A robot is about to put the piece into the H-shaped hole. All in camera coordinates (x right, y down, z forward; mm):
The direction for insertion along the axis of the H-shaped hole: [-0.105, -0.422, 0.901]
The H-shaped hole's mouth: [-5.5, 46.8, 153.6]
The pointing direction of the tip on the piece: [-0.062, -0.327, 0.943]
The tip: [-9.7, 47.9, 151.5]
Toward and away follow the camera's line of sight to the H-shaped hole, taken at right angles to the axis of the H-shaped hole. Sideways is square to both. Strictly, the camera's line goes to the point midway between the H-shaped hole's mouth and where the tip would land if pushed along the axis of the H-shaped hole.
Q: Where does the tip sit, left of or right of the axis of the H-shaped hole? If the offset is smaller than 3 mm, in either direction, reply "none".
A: Left
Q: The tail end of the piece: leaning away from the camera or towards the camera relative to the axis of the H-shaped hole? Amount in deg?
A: Towards, 6°
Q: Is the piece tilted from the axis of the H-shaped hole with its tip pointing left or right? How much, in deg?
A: Right, 2°
